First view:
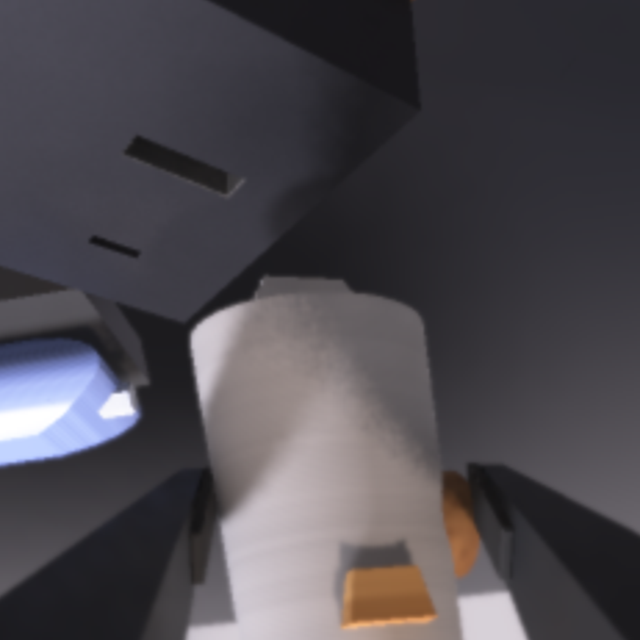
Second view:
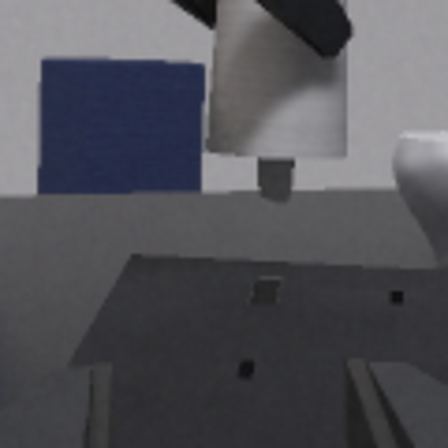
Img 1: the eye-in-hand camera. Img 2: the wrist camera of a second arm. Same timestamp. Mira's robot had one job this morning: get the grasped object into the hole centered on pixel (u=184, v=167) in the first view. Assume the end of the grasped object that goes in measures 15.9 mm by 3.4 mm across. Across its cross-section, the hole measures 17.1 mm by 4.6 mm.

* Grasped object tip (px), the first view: [301, 282]
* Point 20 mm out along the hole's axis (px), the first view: [178, 286]
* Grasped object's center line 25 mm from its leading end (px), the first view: [324, 439]
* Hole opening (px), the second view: [265, 290]
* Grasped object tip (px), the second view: [273, 199]
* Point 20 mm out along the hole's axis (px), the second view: [269, 182]
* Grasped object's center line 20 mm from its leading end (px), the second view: [278, 94]
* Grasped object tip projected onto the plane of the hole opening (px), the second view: [271, 262]
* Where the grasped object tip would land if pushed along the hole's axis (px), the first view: [299, 214]
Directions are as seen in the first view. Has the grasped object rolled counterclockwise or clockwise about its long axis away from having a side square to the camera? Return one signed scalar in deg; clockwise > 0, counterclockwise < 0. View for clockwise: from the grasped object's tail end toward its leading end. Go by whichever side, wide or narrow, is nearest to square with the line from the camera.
22
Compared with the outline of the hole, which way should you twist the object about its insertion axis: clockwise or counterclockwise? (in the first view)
Twist it clockwise.
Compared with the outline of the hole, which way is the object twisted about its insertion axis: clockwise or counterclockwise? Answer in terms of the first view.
It's twisted counterclockwise.
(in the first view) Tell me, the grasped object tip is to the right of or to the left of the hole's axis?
Right
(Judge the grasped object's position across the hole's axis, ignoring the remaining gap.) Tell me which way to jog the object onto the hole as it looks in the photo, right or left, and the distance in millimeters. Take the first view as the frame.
Left, 17 millimeters
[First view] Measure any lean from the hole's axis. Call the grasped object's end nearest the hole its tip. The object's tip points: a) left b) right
a
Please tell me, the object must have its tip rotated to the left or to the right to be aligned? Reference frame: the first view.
To the right.
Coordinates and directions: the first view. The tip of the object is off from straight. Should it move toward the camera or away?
away
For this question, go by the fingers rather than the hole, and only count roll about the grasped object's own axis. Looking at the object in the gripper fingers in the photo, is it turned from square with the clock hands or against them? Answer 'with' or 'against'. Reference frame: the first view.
with
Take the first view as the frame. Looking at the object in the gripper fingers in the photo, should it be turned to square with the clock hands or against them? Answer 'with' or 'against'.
against
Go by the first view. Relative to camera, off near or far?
Far
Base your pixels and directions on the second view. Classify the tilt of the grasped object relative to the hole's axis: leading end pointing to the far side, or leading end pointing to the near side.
Near side
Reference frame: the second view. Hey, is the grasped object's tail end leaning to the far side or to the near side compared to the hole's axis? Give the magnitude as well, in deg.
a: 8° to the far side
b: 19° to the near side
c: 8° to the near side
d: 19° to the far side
a
